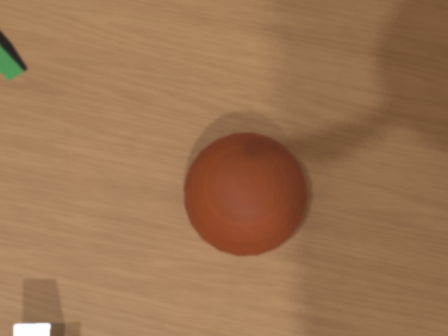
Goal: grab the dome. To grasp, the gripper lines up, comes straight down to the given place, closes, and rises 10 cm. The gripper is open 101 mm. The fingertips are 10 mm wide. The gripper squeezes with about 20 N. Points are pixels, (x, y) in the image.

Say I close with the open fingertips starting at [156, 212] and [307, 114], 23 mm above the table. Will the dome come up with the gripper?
No
